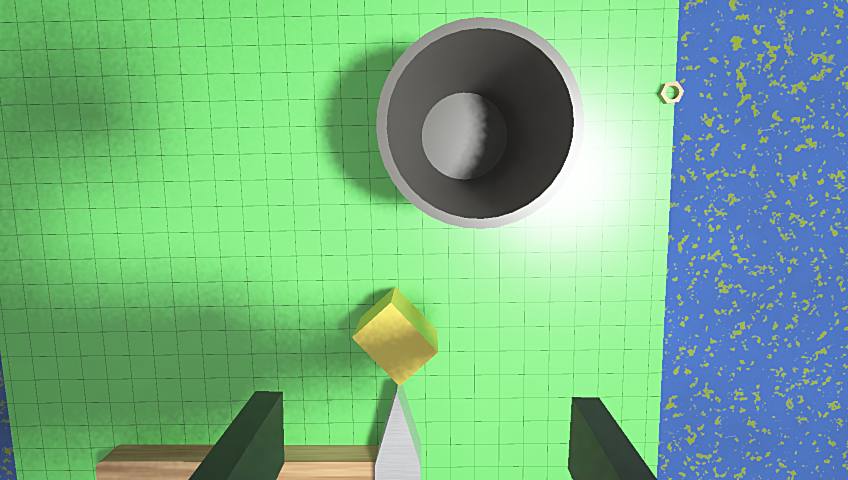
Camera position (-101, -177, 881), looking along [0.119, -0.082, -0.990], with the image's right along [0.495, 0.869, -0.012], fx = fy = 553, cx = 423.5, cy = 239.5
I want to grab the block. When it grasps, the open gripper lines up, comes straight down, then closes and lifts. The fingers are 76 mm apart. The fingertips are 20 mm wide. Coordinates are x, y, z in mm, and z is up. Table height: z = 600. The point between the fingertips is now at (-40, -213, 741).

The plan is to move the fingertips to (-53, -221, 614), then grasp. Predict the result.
A finger catches its edge, and pushes it aside.

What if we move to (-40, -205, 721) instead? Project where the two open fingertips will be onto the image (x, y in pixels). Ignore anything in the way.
(325, 380) and (575, 385)

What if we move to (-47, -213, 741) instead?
(269, 400) and (554, 406)

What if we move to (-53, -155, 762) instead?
(454, 296) and (800, 302)
